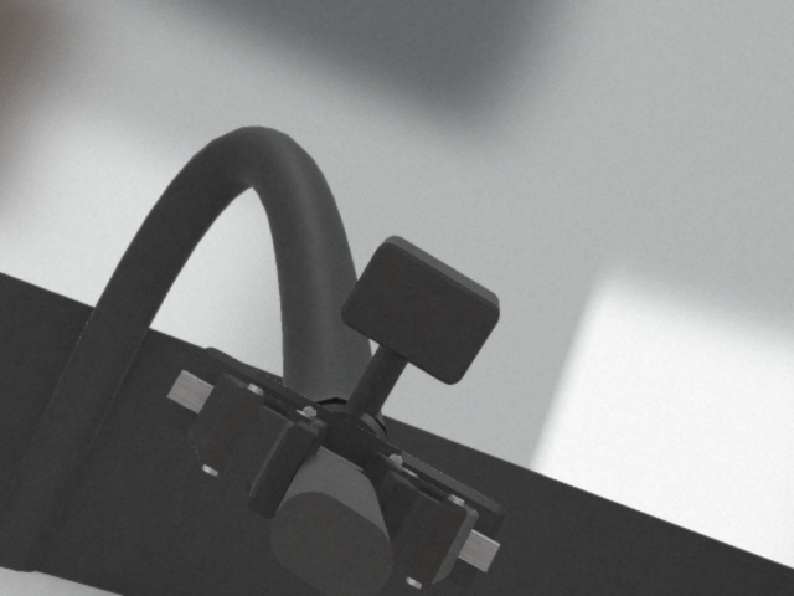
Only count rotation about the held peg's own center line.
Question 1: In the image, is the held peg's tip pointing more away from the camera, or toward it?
Toward
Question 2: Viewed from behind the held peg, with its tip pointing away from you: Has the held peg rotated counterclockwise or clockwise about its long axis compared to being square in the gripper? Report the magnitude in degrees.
Counterclockwise, 4°
